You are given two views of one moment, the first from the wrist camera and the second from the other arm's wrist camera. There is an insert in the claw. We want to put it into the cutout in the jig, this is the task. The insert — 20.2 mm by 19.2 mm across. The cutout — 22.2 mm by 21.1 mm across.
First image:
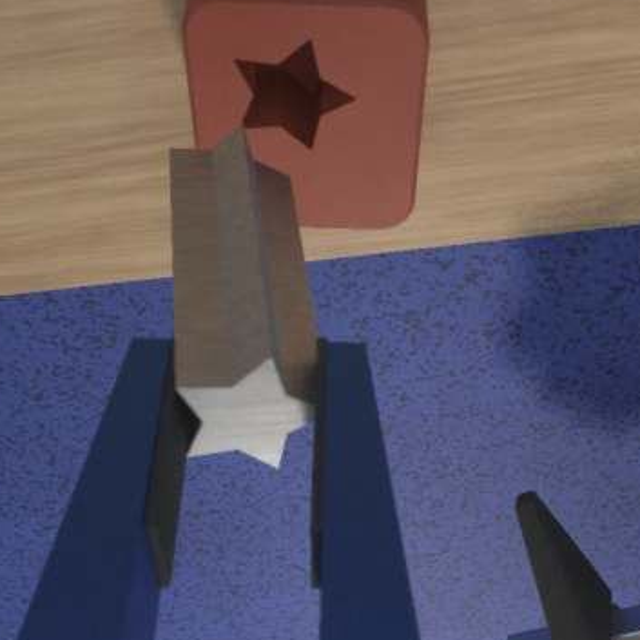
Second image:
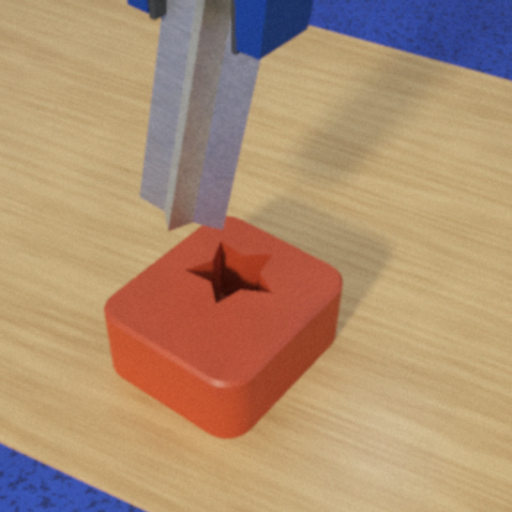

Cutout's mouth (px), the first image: [290, 96]
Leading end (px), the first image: [226, 179]
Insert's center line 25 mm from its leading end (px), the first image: [234, 269]
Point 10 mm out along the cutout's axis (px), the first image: [288, 131]
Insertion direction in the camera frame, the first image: [-0.01, -0.80, 0.60]
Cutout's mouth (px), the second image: [233, 271]
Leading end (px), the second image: [186, 205]
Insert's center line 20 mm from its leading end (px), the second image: [199, 130]
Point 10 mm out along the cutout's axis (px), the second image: [233, 239]
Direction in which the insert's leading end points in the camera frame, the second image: [-0.22, 0.65, 0.72]
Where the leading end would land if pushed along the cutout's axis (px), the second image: [189, 263]
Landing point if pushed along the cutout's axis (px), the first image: [233, 116]
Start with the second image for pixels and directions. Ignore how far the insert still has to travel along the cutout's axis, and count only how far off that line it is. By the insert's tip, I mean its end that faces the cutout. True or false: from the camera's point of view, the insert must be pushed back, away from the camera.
False
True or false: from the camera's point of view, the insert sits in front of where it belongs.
False
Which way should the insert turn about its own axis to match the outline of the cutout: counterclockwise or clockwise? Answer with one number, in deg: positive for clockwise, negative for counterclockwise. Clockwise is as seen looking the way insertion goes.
0
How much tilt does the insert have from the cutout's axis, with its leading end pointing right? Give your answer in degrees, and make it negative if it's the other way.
-10
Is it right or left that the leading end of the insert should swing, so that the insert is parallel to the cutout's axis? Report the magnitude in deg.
10° right
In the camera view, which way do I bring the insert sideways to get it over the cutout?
To the right
